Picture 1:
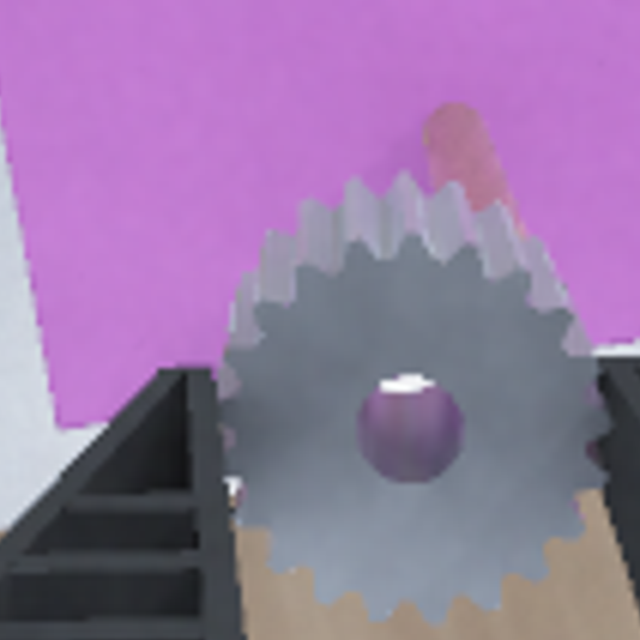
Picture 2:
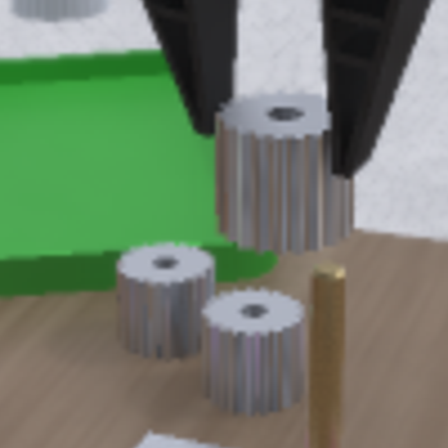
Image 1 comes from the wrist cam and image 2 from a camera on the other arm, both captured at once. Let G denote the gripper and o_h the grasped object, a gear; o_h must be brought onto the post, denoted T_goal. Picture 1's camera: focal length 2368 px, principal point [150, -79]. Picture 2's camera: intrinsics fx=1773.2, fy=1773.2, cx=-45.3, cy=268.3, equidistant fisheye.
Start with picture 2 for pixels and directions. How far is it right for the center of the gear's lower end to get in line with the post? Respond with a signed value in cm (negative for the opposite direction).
0.70
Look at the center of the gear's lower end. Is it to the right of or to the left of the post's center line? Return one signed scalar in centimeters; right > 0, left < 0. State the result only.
-0.70
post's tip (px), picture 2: [328, 267]
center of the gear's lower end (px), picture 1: [401, 344]
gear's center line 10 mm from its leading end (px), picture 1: [405, 387]
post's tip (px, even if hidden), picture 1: [495, 271]
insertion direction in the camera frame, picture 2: [0.07, 0.91, 0.42]
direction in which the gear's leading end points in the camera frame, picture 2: [0.07, 0.91, 0.42]
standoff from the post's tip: 0.70 cm
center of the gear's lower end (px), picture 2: [284, 226]
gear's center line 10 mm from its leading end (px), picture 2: [284, 167]
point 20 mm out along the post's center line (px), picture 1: [517, 348]
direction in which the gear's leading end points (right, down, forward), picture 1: [0.08, -0.07, 0.99]
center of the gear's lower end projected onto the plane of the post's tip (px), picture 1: [398, 318]
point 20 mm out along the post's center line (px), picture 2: [329, 150]
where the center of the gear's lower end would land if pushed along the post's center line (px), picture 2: [284, 266]
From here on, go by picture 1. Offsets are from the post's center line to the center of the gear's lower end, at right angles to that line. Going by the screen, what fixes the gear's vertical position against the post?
Bring it higher
